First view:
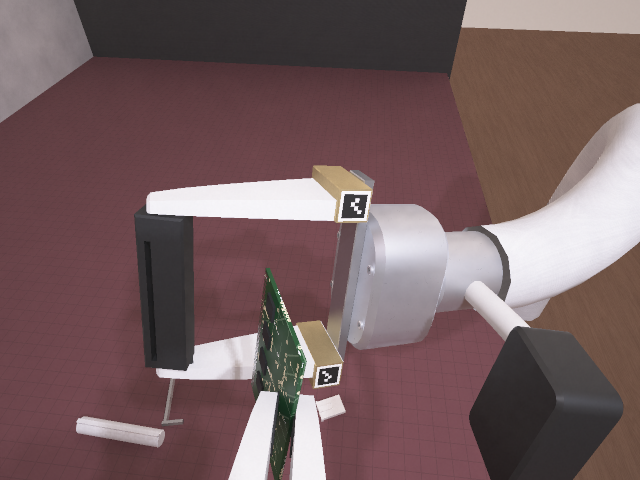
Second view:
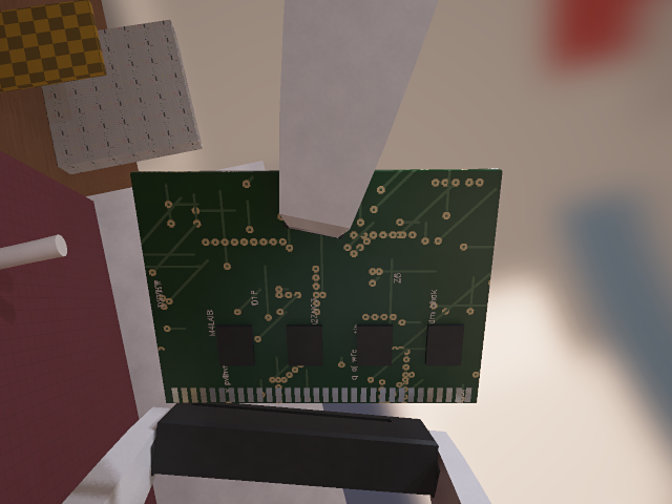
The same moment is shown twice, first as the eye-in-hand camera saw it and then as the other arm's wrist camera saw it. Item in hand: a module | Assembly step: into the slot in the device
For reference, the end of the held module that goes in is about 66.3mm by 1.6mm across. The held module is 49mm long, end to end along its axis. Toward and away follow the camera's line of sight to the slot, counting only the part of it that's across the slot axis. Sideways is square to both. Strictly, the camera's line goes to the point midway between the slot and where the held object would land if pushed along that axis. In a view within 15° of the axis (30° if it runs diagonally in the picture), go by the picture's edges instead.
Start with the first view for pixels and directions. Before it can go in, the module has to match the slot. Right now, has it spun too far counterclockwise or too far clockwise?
clockwise
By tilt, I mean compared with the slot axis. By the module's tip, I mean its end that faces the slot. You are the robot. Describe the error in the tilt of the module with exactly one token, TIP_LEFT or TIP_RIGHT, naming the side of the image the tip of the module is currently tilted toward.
TIP_LEFT
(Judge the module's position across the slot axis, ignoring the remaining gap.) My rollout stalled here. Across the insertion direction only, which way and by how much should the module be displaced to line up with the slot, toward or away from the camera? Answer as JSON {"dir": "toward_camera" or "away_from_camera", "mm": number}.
{"dir": "away_from_camera", "mm": 25.5}
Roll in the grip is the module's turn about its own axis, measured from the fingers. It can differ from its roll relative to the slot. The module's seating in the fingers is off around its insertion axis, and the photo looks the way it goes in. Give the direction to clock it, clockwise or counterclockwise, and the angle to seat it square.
counterclockwise, 3°
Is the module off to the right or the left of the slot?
It's off to the right.
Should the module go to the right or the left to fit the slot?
It should go to the left.
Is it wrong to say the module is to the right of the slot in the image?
No
